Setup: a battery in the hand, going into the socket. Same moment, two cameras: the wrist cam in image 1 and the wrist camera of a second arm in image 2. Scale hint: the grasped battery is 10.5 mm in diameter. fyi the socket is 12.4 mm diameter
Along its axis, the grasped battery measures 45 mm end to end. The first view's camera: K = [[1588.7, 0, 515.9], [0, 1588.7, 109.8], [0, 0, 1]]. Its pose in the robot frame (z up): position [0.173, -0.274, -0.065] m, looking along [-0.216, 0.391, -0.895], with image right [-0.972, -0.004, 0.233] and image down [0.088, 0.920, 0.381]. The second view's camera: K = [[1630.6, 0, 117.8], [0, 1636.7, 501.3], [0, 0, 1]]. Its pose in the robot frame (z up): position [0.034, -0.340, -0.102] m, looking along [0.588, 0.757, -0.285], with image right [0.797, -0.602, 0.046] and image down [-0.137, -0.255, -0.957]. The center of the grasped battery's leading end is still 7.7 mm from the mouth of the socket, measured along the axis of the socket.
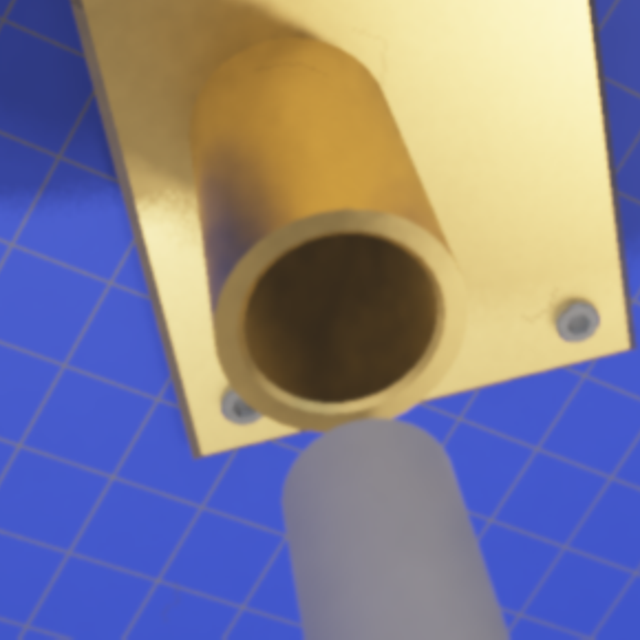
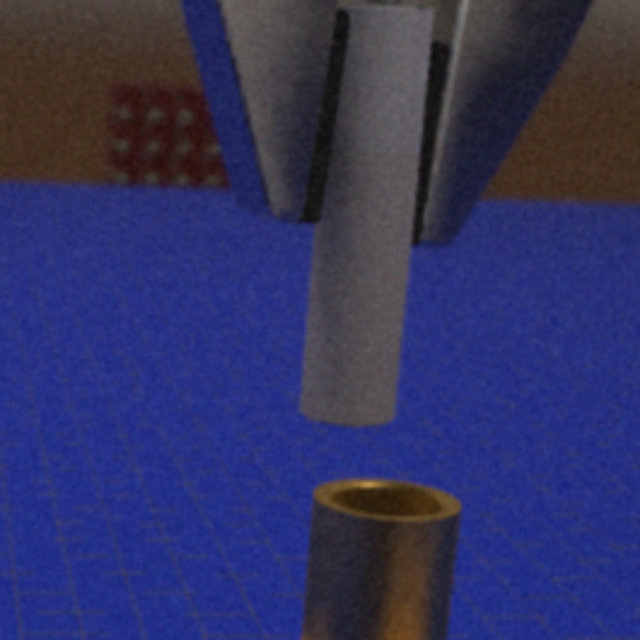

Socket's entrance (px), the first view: (343, 324)
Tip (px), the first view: (367, 488)
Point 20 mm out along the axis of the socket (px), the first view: (395, 516)
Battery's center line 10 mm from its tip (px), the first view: (394, 596)
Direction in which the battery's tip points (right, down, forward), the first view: [-0.23, -0.38, 0.89]
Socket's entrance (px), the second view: (387, 498)
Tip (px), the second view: (346, 416)
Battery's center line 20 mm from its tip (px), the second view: (362, 236)
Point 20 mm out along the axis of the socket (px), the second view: (404, 318)
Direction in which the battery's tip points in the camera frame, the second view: [-0.05, 0.96, 0.29]
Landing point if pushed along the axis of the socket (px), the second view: (340, 483)
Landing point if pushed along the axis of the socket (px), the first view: (350, 417)

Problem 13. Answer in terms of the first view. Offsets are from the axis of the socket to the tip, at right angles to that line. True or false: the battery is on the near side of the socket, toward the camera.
False

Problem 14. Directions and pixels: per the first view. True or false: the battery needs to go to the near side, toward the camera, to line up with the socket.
True
